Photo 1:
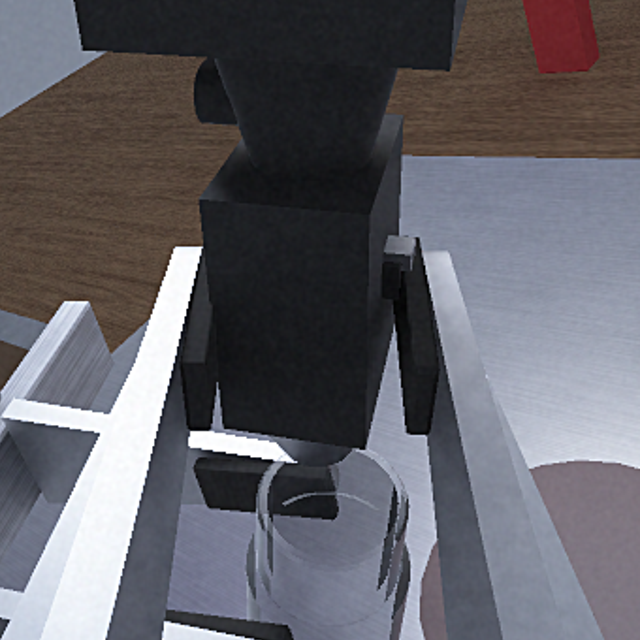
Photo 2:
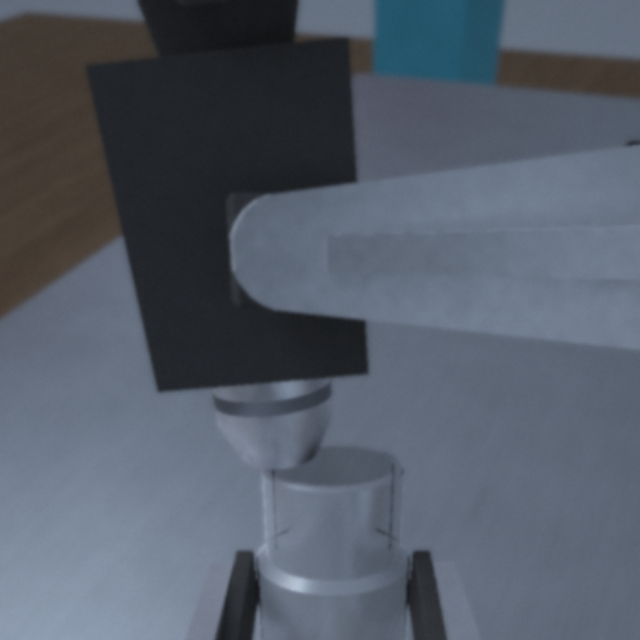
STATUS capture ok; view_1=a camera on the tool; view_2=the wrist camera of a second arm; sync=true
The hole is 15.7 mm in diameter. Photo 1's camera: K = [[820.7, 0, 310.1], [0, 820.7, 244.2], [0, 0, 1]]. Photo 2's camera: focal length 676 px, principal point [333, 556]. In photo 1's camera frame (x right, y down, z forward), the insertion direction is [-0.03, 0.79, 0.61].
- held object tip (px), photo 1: [317, 439]
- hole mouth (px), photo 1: [332, 499]
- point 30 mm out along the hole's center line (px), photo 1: [345, 312]
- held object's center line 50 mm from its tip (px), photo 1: [308, 47]
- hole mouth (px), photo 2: [333, 464]
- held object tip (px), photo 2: [281, 454]
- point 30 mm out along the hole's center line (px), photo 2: [333, 201]
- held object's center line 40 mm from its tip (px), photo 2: [227, 52]
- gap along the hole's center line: 2.4 mm
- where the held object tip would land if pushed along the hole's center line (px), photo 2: [281, 473]
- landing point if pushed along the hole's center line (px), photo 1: [317, 451]

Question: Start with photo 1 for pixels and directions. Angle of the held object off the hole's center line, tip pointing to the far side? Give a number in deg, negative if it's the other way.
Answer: -6

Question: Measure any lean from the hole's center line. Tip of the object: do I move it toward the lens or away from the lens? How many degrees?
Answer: Away from the lens, 6°

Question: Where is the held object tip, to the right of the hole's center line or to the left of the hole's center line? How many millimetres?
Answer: left, 2.3 mm

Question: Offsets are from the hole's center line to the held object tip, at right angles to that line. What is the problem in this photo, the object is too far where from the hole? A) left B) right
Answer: A

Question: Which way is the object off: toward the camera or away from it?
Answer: Away from the camera, 6.8 mm.

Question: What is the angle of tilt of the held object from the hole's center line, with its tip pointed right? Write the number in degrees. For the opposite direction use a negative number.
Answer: 3
